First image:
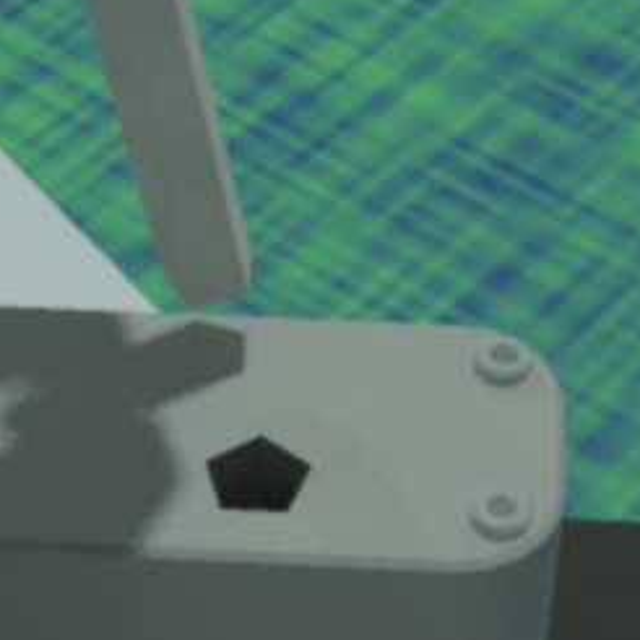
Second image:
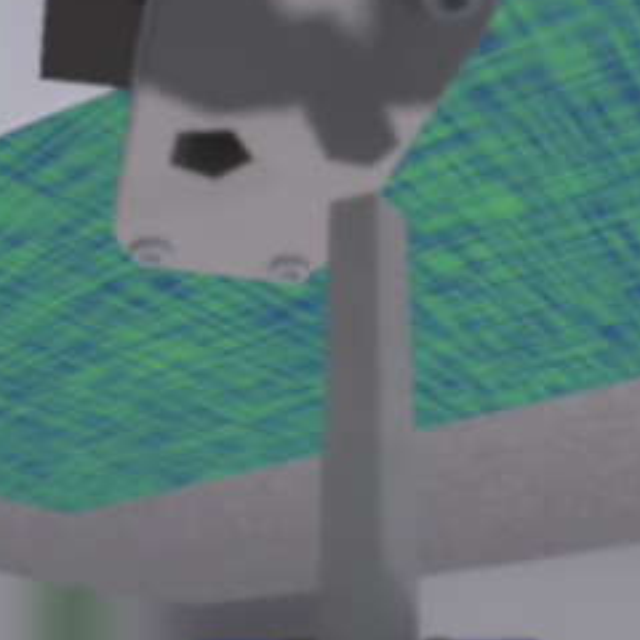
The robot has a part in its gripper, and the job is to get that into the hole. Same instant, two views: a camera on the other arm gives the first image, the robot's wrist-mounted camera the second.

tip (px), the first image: x=211, y=275
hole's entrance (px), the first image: x=257, y=476
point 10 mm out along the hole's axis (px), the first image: x=256, y=393
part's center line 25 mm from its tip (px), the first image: x=153, y=58
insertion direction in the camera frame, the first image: [0.00, 0.63, 0.78]
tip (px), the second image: x=364, y=218
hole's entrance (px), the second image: x=209, y=153
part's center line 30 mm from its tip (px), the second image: x=364, y=498
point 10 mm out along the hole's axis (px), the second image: x=203, y=233
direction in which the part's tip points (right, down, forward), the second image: [-0.01, -0.89, 0.45]
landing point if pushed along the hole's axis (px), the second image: x=361, y=149
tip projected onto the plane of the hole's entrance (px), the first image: x=213, y=348

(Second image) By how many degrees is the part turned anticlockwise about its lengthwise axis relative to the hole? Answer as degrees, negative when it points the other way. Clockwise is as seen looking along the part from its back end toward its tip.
+20

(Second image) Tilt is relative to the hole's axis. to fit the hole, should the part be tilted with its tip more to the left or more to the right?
left

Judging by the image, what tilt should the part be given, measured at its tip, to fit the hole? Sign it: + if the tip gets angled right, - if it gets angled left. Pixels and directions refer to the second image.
-3°

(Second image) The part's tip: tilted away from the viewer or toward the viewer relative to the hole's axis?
away

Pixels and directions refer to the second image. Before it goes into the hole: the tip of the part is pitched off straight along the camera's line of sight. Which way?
Away from the lens
